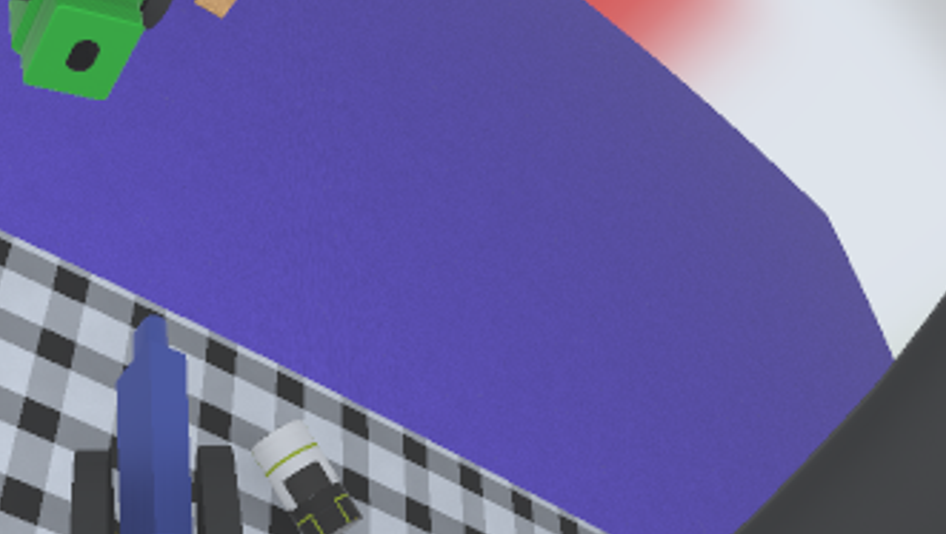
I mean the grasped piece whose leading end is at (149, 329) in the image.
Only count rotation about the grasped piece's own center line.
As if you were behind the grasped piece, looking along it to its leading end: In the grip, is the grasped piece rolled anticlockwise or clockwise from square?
Clockwise

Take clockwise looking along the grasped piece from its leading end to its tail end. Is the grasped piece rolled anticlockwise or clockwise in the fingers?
Anticlockwise

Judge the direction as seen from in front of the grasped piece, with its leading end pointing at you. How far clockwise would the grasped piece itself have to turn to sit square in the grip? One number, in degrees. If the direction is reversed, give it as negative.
31

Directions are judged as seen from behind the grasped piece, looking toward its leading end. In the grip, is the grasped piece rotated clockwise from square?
Yes
